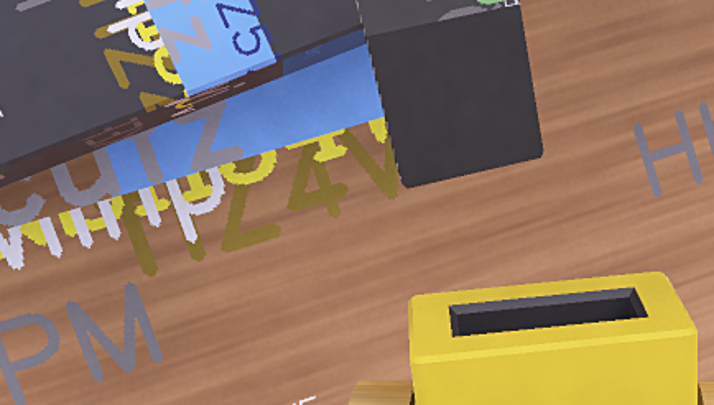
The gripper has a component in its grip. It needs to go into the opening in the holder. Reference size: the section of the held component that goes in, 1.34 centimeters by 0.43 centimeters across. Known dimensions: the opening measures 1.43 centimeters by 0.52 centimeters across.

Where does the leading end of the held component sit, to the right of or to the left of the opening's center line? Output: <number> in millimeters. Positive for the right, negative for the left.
-5.5
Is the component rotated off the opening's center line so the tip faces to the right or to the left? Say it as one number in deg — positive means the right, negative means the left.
5
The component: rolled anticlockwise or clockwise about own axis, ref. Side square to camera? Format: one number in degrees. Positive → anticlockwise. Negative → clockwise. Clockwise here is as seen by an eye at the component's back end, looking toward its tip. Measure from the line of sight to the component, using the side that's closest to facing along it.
5
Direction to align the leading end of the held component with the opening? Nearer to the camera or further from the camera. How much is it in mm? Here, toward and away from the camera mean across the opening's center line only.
21.3 mm nearer
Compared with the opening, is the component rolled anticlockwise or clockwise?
anticlockwise
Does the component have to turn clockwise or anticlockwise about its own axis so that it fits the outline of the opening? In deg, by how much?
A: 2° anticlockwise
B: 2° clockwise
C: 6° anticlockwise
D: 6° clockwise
D
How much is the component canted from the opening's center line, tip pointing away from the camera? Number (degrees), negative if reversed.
9
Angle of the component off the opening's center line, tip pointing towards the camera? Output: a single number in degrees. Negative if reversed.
-9
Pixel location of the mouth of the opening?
[546, 311]
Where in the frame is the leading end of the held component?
[470, 164]
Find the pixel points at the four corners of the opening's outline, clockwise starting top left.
[456, 307], [628, 290], [640, 314], [459, 333]
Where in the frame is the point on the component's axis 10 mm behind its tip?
[449, 62]
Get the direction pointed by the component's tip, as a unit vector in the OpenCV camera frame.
[0.12, 0.80, 0.59]
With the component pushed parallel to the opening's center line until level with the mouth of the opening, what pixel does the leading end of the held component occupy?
[476, 228]
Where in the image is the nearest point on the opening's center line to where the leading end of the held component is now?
[541, 237]
